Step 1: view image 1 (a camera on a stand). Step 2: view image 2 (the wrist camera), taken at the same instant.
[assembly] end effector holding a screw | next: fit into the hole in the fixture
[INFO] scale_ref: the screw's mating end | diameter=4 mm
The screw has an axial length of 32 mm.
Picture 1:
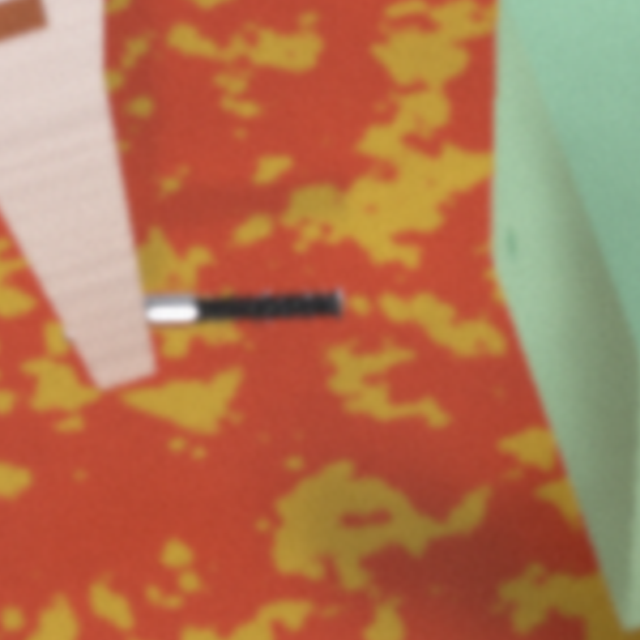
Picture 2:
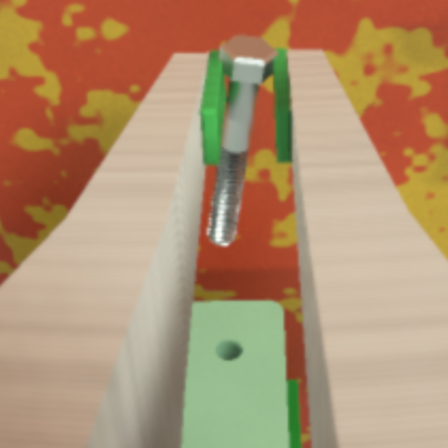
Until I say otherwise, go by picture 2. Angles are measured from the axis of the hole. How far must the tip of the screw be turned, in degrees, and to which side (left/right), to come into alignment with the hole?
10 degrees, right

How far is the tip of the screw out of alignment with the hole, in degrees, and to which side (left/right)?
10 degrees, left

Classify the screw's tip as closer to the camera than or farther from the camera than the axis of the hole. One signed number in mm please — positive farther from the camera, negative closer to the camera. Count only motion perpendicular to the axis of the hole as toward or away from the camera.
4.9

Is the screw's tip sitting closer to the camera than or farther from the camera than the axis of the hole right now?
farther

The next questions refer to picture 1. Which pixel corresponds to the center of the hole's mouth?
(511, 245)

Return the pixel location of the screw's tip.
(342, 304)

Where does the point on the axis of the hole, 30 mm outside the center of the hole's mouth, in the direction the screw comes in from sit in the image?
(254, 287)

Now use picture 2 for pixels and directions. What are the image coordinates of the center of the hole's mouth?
(229, 350)

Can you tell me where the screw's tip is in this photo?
(221, 236)

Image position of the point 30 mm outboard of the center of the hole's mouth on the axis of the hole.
(215, 205)

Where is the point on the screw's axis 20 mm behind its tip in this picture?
(238, 124)

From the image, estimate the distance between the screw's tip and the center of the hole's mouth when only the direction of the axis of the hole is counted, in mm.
19.8

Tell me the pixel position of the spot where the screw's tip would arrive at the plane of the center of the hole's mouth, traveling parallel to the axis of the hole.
(229, 326)

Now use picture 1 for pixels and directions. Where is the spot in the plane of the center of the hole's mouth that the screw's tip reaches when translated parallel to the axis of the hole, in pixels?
(510, 276)

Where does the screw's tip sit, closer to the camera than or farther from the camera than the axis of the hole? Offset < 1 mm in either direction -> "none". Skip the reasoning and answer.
farther

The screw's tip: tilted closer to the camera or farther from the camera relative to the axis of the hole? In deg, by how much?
7° closer

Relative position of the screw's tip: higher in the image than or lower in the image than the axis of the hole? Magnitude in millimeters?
3.5 mm lower

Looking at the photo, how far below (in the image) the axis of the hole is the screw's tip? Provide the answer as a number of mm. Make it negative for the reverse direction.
3.5
